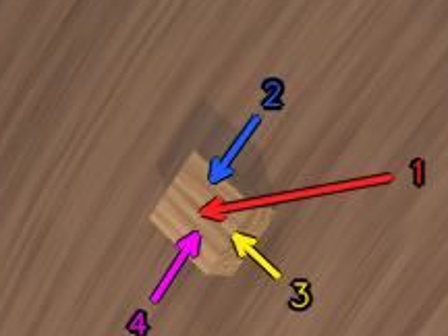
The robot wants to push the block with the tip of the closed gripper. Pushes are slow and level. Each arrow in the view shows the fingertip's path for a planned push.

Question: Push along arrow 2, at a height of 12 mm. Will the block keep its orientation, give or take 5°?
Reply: No
